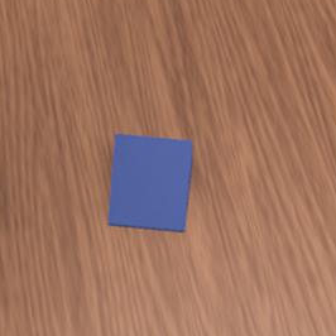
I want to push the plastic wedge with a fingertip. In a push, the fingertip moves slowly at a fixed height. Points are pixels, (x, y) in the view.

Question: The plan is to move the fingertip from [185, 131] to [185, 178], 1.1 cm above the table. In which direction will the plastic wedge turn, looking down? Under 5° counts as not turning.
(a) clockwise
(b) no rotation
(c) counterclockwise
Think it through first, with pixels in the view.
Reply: In the view, it goes mostly down.
The center of mass is at [152, 177].
The push's line passes right of the center of mass.
Pushing down, right of the center of mass, turns it clockwise.
Answer: a
